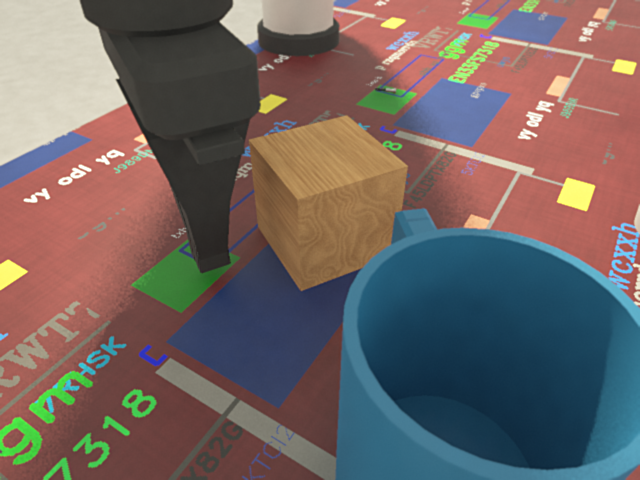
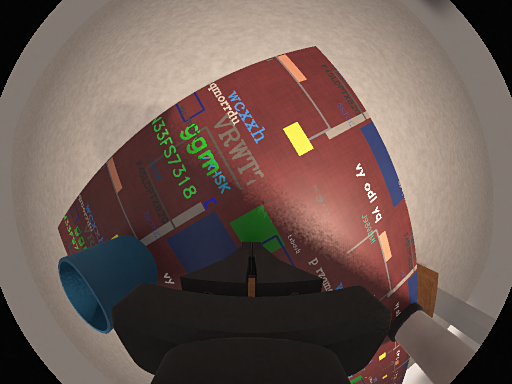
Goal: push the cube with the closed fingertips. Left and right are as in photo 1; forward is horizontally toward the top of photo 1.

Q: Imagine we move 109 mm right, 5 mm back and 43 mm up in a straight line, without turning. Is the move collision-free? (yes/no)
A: no
